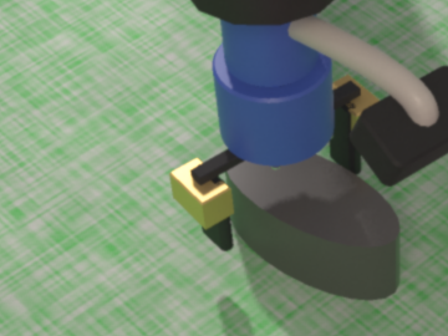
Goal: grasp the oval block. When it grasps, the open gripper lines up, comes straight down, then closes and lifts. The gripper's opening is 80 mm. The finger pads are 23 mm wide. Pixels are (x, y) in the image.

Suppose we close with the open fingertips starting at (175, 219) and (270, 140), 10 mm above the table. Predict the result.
It slips out as the fingers close.
